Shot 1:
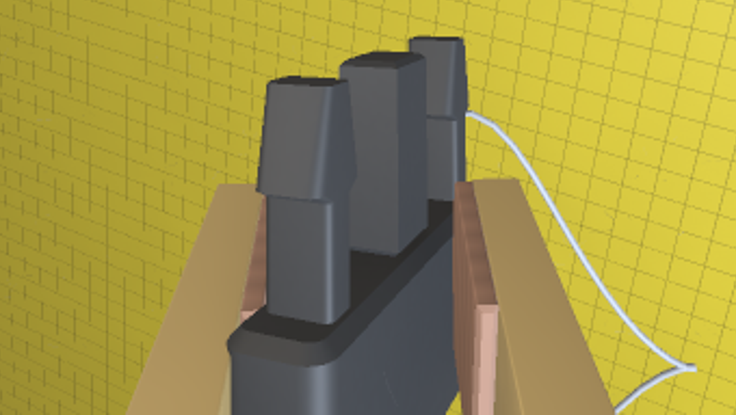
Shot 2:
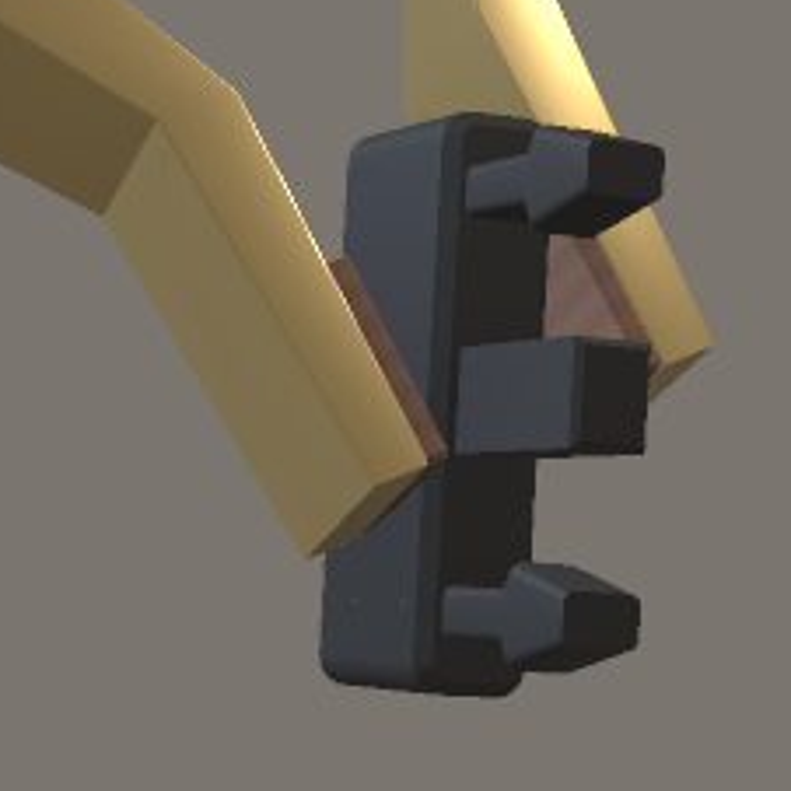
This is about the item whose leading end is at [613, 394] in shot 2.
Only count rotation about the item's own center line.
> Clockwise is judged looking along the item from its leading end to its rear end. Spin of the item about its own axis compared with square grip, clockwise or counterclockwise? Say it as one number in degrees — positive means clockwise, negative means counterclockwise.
24.5

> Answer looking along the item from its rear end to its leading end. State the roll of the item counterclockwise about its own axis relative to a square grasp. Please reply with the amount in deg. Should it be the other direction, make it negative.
24.5
